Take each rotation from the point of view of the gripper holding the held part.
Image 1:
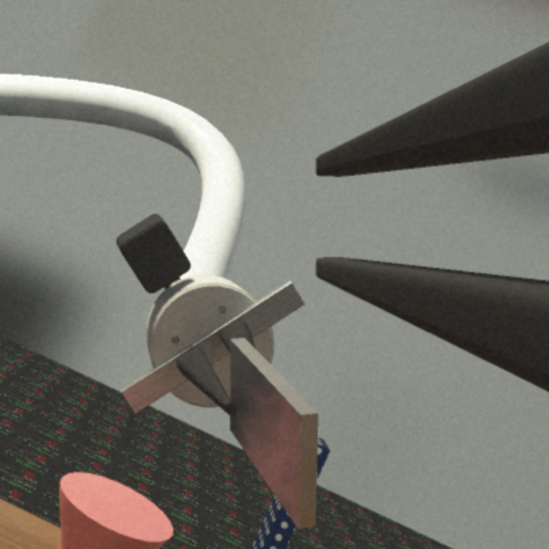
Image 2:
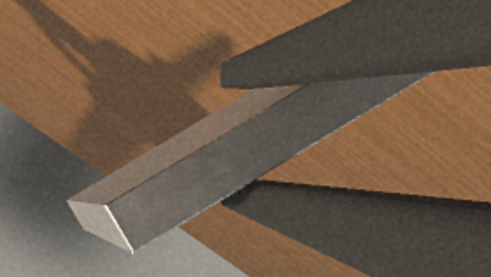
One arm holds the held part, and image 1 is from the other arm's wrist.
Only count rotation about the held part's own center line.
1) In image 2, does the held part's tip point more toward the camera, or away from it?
Away
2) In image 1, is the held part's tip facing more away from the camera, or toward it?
Toward
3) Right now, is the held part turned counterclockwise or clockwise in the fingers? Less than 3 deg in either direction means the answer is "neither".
Counterclockwise
